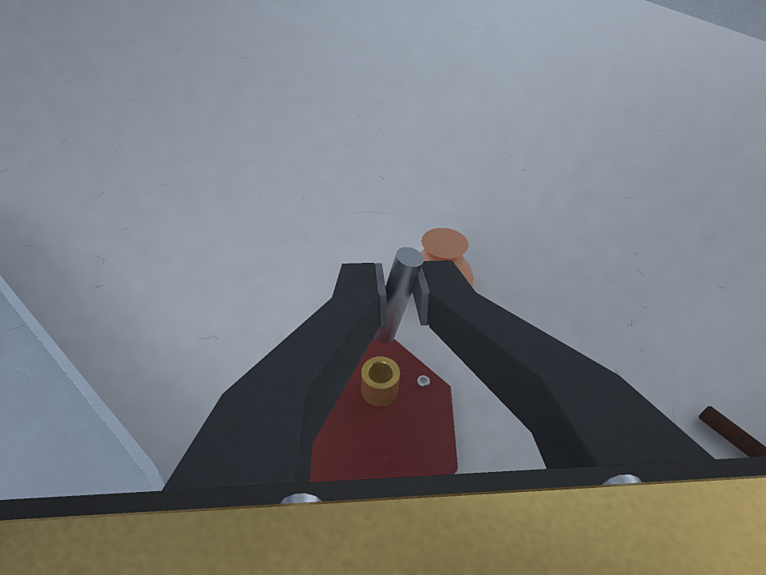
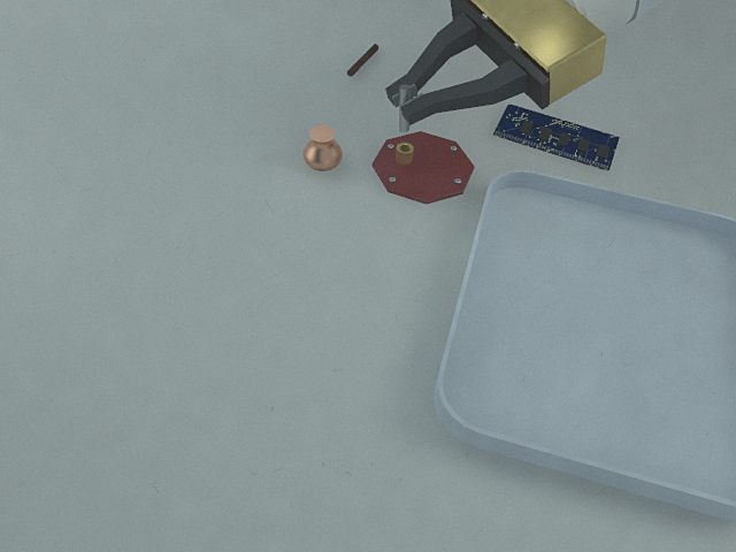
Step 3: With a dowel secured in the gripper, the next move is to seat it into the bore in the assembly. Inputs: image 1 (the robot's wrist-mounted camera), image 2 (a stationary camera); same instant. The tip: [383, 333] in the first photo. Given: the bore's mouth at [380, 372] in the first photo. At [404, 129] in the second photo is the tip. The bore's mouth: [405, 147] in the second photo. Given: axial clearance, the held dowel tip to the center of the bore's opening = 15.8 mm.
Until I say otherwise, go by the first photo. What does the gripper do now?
Swing the dowel's top 10° to the left, pivoting on its tip. Shift the dowel 2.0 mm toward the viewer. Then push it straight in.
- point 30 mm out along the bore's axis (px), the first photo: [385, 304]
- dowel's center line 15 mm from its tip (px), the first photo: [395, 297]
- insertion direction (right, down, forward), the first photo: [-0.04, 0.71, 0.71]
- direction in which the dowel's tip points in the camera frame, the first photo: [-0.22, 0.68, 0.70]
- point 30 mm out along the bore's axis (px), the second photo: [409, 111]
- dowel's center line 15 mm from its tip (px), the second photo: [404, 108]
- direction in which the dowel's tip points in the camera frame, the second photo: [0.01, 0.73, 0.68]
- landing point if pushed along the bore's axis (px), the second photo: [402, 148]
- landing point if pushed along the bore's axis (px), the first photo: [381, 366]
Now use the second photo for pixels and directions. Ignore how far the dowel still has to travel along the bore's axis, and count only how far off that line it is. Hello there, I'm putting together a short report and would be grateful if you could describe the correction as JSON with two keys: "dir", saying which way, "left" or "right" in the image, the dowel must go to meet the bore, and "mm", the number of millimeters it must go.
{"dir": "right", "mm": 1.7}
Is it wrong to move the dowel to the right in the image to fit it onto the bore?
No
